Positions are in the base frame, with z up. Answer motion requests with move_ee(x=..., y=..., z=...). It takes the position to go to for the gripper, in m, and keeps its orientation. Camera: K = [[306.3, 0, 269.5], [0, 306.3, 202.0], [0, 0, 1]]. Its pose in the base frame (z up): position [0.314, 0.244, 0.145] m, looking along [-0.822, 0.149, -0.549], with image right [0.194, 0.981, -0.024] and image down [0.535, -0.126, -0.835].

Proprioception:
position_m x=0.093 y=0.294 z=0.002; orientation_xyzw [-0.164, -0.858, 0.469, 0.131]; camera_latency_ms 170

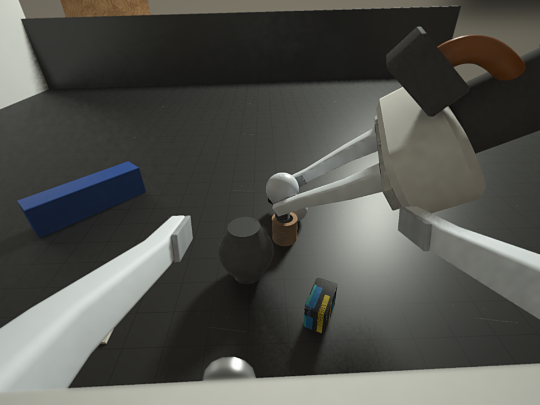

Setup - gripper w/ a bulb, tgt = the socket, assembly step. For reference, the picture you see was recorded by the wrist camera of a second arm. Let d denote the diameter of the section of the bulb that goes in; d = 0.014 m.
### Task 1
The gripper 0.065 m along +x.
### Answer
move_ee(x=0.158, y=0.294, z=0.002)
